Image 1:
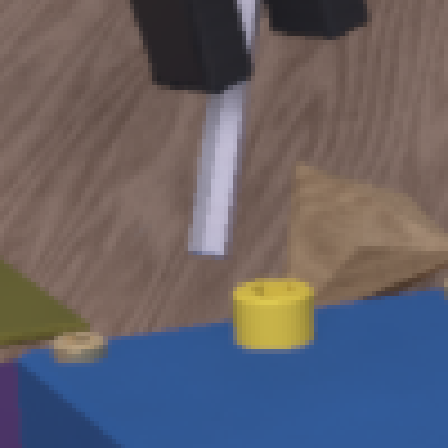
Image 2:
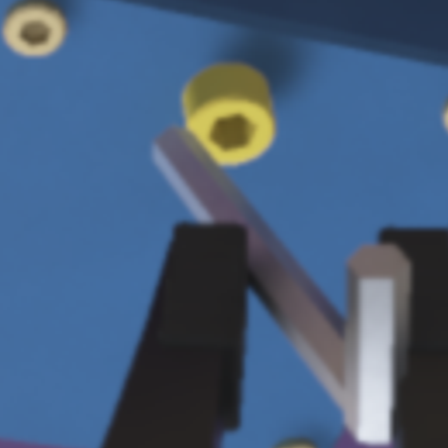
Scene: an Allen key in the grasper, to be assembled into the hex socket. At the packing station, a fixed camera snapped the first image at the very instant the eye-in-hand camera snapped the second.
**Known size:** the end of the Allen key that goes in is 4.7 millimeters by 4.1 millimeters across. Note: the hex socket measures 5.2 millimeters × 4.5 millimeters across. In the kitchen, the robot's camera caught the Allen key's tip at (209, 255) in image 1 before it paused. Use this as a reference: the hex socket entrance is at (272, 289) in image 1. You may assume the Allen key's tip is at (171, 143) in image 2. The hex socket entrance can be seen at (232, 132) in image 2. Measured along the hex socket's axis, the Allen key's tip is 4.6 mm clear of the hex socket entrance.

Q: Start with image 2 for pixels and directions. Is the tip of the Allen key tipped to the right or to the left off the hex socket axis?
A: left

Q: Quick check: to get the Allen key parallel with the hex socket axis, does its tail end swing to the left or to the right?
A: left

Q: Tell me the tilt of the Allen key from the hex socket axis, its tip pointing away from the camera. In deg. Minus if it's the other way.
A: 3.8

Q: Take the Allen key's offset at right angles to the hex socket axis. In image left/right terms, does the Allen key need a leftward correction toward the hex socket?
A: No

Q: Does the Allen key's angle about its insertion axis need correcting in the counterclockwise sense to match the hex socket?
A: No.

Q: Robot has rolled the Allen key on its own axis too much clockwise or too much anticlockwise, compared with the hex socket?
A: anticlockwise

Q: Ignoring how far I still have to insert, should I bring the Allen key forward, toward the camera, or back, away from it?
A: I should bring it back.

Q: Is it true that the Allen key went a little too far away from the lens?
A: No
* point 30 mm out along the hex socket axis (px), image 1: (261, 21)
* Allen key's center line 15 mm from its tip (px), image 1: (226, 119)
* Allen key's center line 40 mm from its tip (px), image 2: (371, 398)
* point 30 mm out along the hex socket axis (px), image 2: (274, 351)
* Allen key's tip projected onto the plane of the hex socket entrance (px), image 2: (167, 114)
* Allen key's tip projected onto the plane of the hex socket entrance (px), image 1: (210, 296)

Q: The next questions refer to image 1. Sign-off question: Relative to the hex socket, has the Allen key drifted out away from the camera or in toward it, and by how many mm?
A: In toward the camera, 1.8 mm
